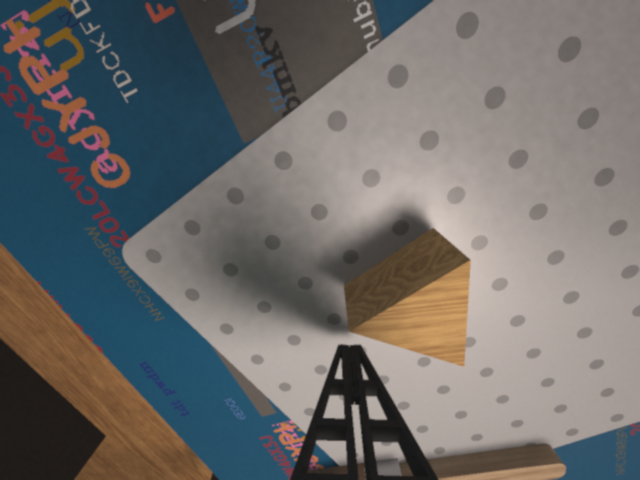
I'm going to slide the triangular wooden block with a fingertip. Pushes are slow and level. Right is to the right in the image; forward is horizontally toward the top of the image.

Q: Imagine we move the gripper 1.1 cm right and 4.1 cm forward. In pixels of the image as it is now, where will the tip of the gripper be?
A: (375, 283)

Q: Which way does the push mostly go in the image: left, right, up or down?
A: up

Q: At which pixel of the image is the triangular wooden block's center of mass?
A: (413, 297)

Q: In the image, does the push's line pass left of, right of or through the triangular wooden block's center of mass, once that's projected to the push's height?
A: Left of it

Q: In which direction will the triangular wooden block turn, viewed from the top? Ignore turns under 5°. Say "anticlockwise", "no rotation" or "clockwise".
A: clockwise

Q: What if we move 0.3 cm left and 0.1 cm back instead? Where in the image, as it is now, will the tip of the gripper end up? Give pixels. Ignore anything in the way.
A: (343, 348)

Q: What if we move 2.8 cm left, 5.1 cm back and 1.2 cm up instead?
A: (300, 430)
